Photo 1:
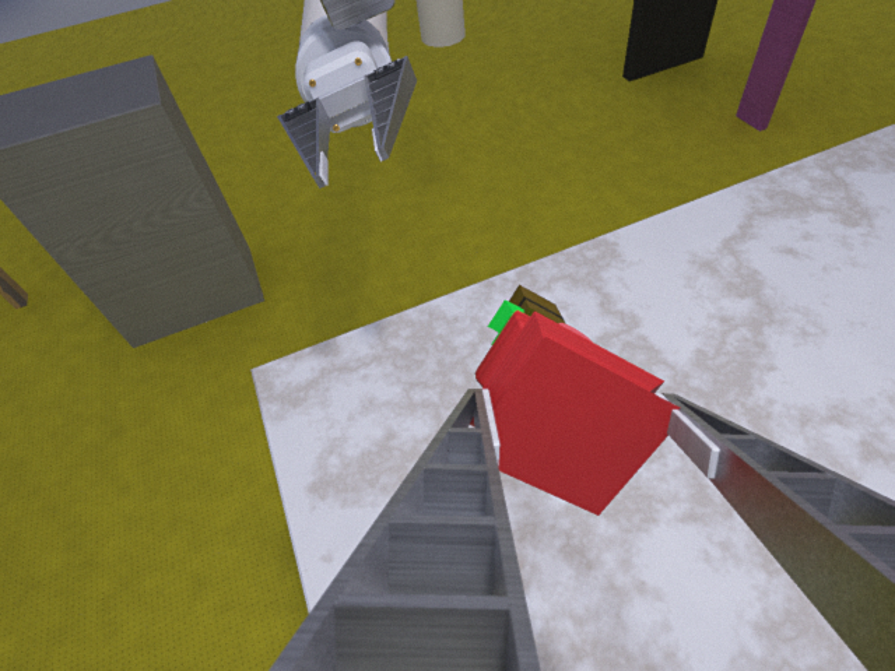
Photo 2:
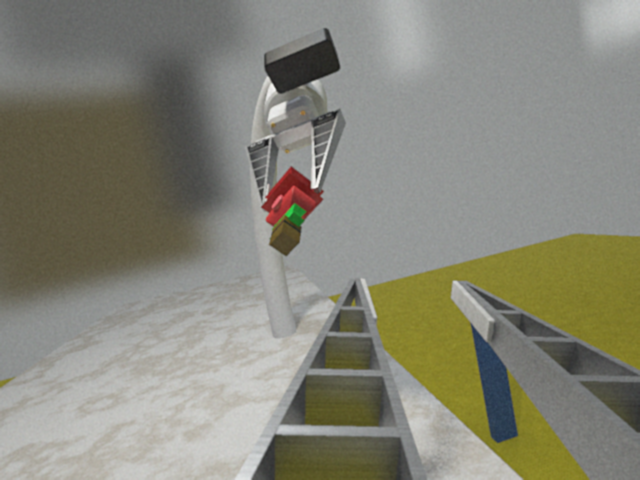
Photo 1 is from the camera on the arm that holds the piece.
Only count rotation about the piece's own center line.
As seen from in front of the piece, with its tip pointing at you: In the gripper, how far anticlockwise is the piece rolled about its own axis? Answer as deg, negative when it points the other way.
28

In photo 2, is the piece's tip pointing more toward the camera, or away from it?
Toward

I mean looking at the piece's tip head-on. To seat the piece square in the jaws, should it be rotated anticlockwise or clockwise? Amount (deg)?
Clockwise, 28 degrees

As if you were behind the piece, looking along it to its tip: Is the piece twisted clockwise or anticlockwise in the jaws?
Clockwise
